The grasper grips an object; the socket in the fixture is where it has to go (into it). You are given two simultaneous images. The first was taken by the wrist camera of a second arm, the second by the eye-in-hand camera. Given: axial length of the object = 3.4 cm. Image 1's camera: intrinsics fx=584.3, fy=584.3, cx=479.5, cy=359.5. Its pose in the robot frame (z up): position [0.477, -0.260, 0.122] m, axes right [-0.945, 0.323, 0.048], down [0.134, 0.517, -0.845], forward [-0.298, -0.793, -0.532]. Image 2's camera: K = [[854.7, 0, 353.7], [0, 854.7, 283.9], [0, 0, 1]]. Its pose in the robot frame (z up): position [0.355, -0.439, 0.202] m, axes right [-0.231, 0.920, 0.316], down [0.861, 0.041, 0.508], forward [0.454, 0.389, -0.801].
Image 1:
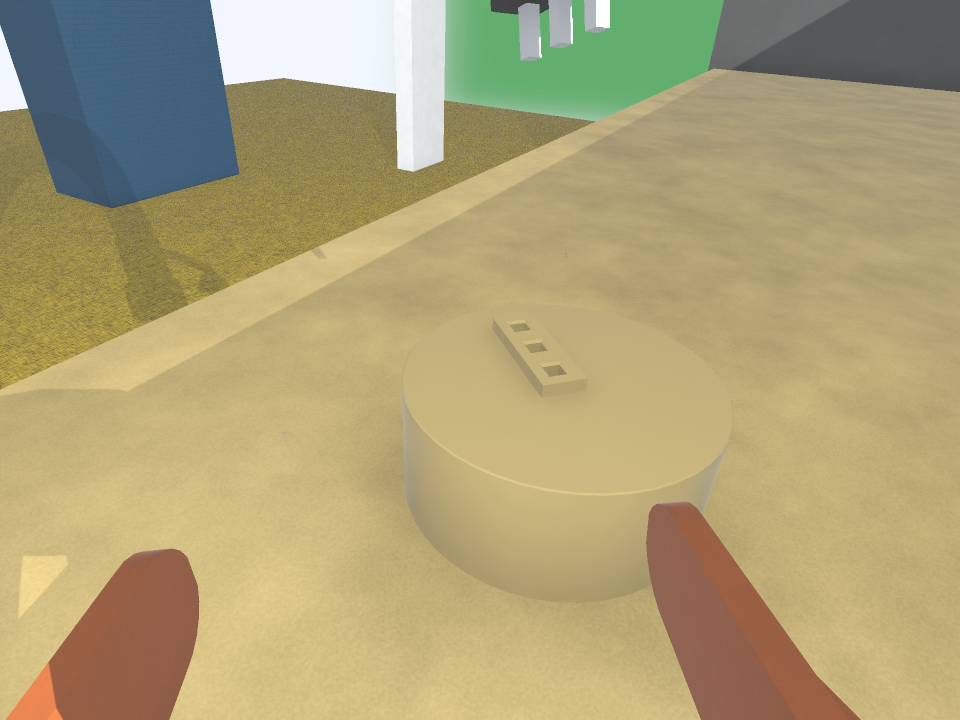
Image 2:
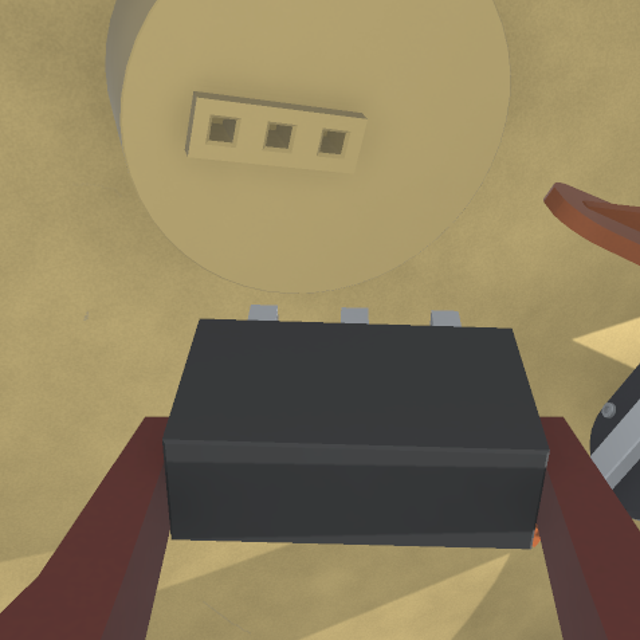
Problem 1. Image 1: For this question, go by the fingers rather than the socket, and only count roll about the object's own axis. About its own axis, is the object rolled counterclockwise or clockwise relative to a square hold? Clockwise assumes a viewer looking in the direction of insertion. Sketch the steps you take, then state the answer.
Across its leading end, its midline runs from (555, 44) to (567, 45)
Square in the fingers, that would run from (555, 44) to (567, 46)
So it's rolled about 2° clockwise
Answer: clockwise
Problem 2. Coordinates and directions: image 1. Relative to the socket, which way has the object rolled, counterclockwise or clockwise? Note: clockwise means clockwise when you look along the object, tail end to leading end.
counterclockwise
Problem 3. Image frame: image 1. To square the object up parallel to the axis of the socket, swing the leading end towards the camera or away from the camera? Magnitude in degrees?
17 degrees away
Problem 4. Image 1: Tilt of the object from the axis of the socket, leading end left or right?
right
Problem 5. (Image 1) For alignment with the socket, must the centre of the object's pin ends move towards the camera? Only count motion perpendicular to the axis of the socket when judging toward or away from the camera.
yes
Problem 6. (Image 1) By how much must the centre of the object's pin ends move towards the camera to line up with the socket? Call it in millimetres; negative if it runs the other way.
+8.8
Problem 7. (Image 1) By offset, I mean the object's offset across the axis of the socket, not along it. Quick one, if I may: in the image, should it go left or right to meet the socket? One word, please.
right
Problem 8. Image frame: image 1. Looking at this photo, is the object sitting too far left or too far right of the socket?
It's sitting too far left.
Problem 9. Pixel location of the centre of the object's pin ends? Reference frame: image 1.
(561, 45)
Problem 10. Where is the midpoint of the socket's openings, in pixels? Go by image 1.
(536, 345)
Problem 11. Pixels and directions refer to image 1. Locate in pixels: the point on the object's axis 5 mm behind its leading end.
(560, 20)
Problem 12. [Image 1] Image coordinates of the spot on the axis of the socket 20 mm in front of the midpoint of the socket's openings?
(544, 279)
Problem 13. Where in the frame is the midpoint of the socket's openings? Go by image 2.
(279, 137)
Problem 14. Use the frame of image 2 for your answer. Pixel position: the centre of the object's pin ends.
(354, 319)
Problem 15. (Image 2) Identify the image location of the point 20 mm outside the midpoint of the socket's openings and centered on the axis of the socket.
(306, 176)
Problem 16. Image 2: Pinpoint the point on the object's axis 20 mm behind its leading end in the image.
(354, 410)
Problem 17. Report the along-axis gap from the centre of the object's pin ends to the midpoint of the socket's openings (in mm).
73.3
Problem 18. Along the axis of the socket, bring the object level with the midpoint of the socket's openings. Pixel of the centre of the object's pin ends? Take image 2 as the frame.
(239, 124)
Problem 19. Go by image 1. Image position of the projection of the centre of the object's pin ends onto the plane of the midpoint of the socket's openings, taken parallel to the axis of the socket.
(530, 329)
